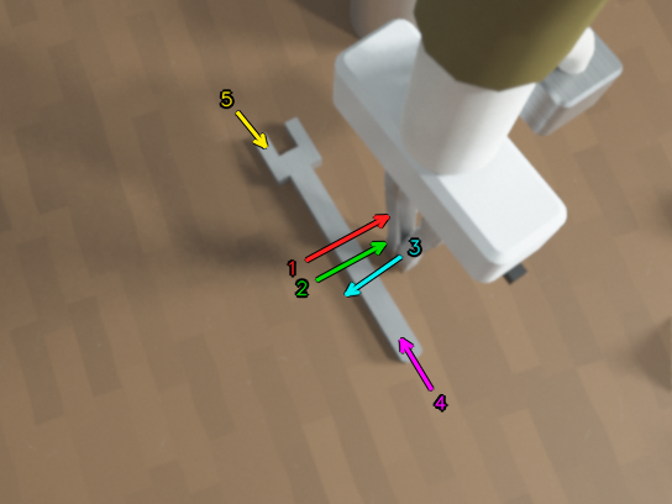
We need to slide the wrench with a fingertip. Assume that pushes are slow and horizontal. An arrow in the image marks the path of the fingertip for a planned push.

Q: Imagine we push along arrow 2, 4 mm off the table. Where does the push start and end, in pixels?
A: From (317, 279) to (383, 243)

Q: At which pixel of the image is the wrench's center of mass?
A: (335, 230)

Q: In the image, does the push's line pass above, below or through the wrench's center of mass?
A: Below it

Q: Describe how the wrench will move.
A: It slides, and turns counterclockwise by about 25° (seen from above).
